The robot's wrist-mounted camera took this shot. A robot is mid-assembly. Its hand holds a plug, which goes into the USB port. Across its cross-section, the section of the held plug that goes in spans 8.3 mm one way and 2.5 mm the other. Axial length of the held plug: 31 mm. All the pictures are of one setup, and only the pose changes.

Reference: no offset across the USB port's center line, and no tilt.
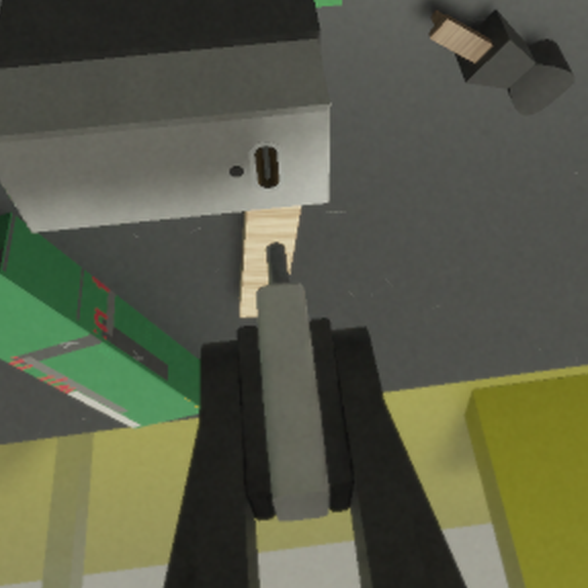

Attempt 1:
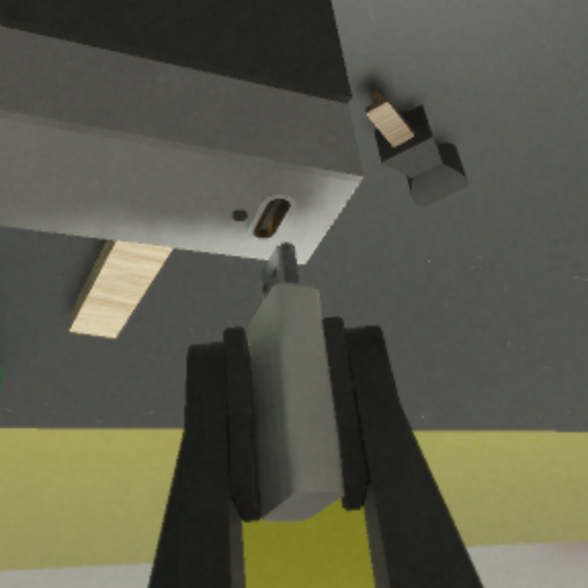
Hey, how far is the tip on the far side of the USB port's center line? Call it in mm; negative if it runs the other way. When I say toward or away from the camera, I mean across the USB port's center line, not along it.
0.1
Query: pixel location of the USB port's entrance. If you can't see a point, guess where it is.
(271, 219)
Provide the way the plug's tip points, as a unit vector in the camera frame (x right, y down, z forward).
[-0.09, -0.82, 0.57]

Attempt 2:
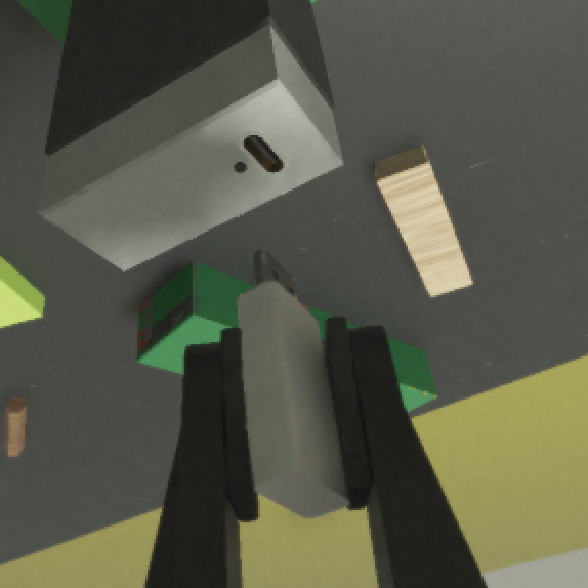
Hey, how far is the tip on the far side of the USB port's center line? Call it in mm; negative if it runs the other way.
-1.7
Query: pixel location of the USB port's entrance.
(263, 154)
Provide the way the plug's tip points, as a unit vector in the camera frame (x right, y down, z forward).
[-0.12, -0.72, 0.68]

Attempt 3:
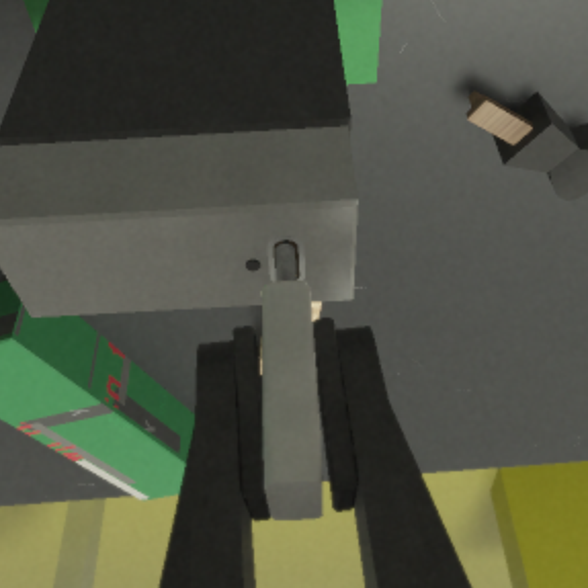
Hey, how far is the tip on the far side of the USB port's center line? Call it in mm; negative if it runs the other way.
0.0
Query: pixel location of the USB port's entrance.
(286, 262)
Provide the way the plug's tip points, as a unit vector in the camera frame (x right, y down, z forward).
[-0.04, -0.77, 0.64]

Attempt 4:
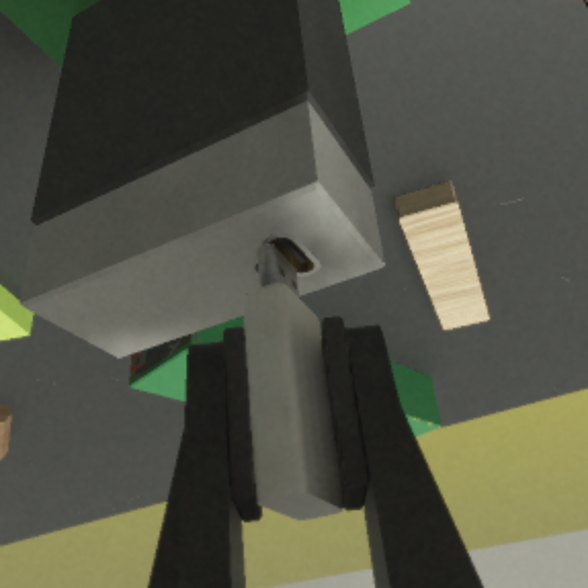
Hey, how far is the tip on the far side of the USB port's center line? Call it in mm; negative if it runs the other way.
0.2
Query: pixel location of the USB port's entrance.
(292, 255)
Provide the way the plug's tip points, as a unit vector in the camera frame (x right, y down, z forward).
[-0.10, -0.82, 0.57]

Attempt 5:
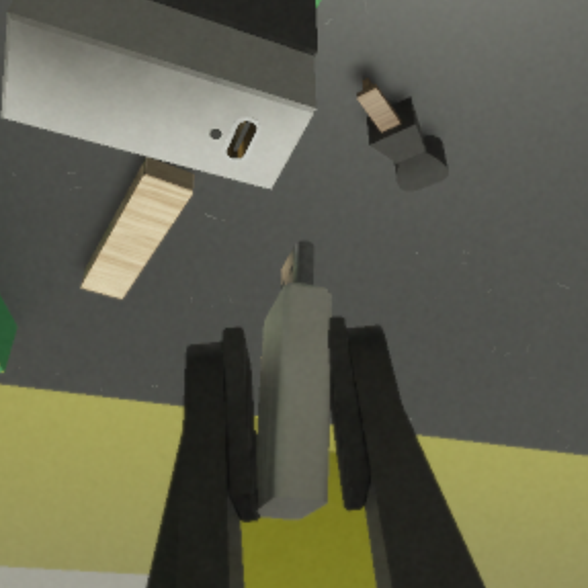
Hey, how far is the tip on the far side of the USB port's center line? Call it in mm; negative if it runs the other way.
-8.6
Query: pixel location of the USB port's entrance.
(241, 140)
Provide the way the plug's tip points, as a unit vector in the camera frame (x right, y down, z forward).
[0.04, -0.85, 0.53]

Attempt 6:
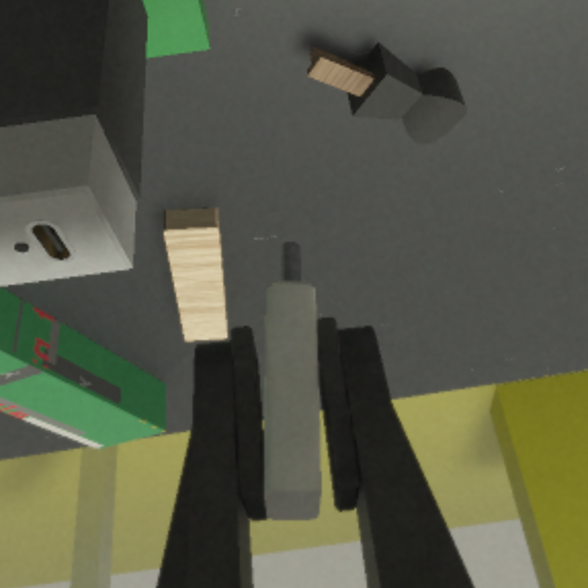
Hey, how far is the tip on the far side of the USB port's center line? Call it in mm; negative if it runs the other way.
-12.9
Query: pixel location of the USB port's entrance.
(51, 242)
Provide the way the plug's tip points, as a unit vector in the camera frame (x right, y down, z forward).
[-0.01, -0.81, 0.59]

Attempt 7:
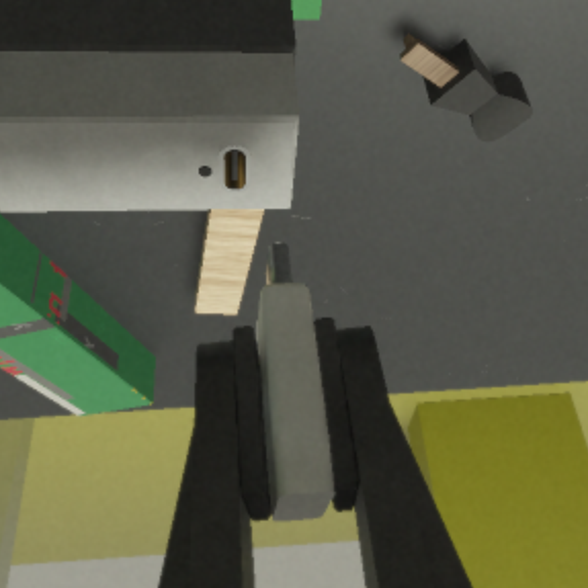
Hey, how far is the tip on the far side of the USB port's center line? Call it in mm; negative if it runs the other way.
-4.0
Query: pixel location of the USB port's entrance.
(234, 170)
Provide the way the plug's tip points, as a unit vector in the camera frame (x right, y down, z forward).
[-0.10, -0.82, 0.57]
